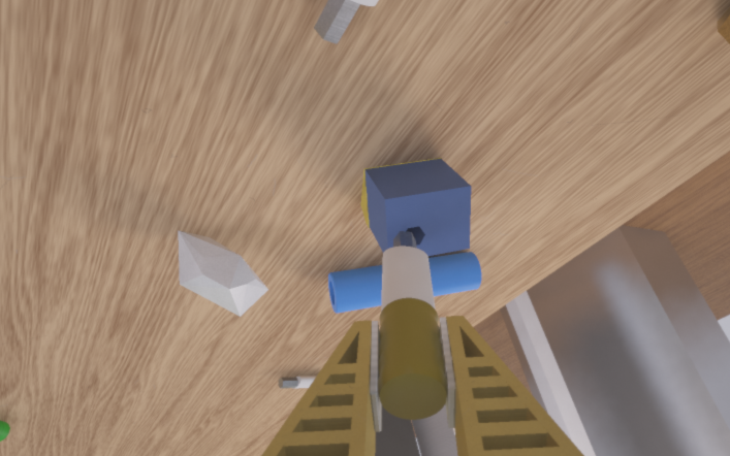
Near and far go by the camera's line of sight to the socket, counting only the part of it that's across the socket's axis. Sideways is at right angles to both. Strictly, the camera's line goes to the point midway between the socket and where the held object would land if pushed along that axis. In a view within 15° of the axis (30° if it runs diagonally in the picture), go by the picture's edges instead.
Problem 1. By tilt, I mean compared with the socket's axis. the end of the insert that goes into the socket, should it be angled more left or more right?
left

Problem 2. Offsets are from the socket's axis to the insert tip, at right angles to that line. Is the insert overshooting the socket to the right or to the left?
left

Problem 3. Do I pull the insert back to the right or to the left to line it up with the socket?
right

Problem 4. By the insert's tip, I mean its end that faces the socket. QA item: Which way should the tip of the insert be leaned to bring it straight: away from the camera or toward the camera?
The tip should be leaned 10.1° toward the camera.

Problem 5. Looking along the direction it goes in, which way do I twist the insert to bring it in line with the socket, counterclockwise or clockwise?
Twist it 8.7° counterclockwise.

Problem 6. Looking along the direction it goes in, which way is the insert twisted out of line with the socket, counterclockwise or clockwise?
It's twisted 8.7° clockwise out of line.

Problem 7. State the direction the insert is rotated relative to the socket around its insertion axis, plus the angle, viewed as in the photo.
clockwise, 8.7°
